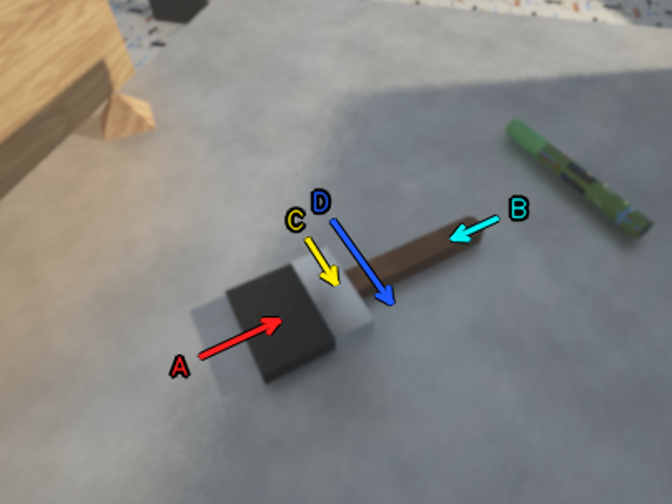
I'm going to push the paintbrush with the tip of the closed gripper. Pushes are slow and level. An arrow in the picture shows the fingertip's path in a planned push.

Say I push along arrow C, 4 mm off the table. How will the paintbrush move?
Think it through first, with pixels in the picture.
The push goes from [307, 239] to [335, 282].
In the picture, it goes mostly down.
The center of mass is at [341, 290].
The push's line passes through the center of mass.
Pushing down, through the center of mass, slides it with almost no turn.
Answer: It slides along with almost no turn.
